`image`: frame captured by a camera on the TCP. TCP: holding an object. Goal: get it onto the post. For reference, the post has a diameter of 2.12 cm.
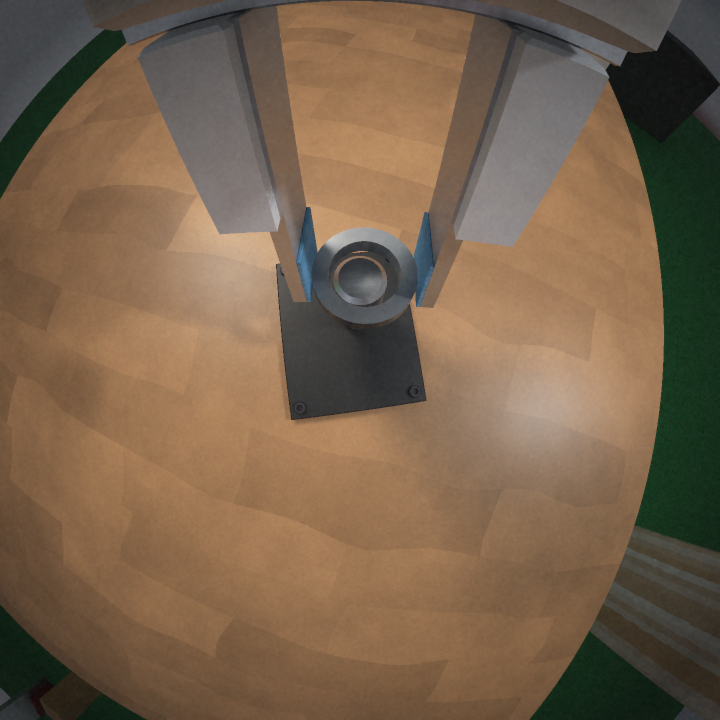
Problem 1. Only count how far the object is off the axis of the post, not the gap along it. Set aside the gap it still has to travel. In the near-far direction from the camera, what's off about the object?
It's too near the camera.
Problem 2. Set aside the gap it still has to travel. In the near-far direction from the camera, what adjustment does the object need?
Move it farther from the camera.
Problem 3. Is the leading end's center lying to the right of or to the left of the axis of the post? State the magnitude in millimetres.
Right, 1.5 mm
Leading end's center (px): [364, 280]
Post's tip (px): [360, 277]
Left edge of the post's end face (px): [338, 275]
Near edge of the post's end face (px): [358, 298]
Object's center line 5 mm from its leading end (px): [364, 275]
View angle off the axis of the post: 23°
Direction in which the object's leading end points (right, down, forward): [-0.03, 0.15, 0.99]
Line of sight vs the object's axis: 23°
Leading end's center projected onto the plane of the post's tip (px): [363, 287]
